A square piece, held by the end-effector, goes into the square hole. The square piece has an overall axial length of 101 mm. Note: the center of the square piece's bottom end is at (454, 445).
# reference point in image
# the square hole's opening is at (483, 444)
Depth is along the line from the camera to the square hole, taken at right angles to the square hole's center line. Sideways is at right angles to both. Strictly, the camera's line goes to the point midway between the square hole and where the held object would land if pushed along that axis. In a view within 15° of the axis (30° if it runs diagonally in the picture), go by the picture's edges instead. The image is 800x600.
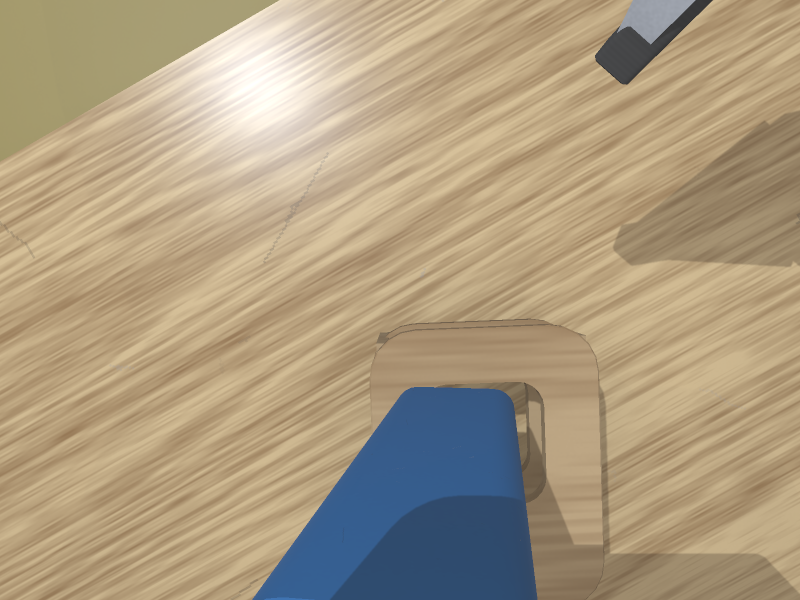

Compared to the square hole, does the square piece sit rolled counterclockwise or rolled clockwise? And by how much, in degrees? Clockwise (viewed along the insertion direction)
clockwise, 2°
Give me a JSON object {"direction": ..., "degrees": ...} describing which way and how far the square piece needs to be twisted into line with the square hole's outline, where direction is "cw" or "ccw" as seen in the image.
{"direction": "ccw", "degrees": 2}
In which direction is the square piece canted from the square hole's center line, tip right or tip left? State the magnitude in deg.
right, 8°
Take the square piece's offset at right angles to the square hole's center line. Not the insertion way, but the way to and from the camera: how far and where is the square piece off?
6.1 mm too close to the camera
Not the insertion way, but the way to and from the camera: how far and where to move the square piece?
6.1 mm farther from the camera
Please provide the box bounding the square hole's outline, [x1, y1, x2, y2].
[419, 380, 547, 507]
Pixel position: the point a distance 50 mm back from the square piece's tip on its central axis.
(435, 528)
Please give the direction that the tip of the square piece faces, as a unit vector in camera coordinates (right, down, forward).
[0.15, -0.06, 0.99]
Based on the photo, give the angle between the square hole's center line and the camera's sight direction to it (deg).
16°
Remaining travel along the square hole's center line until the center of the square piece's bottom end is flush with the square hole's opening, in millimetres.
12.6 mm
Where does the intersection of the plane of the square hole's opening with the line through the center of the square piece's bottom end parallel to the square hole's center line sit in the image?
(450, 433)
